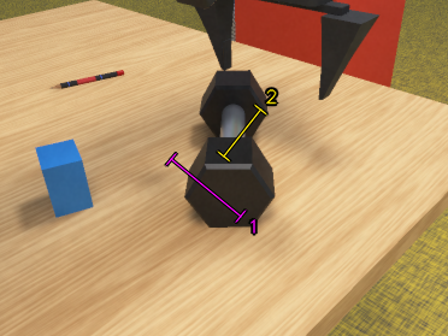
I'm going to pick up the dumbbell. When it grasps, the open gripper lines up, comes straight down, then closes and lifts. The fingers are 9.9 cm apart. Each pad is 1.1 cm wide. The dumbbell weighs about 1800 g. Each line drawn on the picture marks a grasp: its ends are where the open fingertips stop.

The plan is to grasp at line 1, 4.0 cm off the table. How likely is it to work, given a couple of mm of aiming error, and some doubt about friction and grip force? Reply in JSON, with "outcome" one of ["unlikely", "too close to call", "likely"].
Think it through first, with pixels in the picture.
Open fingertips: [171, 159] and [240, 216]
Way in: clear.
The fingers overlap it by 2.2 cm from their tips.
They meet a corner or a slope.
That's too steep for friction to hold.
Answer: {"outcome": "unlikely"}
